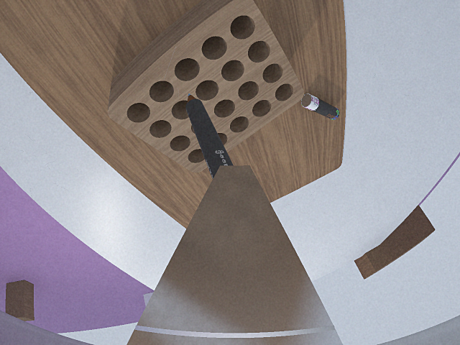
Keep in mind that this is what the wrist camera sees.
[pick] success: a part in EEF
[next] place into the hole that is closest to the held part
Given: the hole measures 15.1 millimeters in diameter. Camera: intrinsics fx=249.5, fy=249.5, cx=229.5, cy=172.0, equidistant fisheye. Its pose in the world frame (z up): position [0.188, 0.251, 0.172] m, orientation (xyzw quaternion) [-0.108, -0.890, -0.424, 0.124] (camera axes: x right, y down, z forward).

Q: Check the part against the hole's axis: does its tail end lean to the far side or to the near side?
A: near side
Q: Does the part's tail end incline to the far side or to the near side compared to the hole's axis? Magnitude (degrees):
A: near side, 4°
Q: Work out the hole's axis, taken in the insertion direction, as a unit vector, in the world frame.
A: [0.00, 0.00, -1.00]
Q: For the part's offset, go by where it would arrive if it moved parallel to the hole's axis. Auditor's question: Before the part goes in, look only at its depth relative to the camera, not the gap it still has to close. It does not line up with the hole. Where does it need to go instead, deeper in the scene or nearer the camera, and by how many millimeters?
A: Deeper in the scene, 1.7 mm
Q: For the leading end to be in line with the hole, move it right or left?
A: right
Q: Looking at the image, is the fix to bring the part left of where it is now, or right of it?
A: The fix is to bring it right.
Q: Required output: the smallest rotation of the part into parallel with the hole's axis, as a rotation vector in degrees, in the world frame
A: [-4, 1, 0]
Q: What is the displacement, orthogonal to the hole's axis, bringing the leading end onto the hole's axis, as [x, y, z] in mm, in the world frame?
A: [-4.2, 1.1, 0.0]
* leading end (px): (189, 94)
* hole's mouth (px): (187, 69)
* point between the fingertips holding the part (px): (235, 189)
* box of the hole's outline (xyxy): [174, 58, 199, 81]
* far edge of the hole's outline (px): (191, 79)
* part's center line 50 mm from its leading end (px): (217, 160)
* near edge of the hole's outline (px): (182, 59)
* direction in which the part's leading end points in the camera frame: [-0.32, -0.68, 0.66]
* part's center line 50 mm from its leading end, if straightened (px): (217, 166)
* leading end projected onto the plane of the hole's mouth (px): (179, 70)
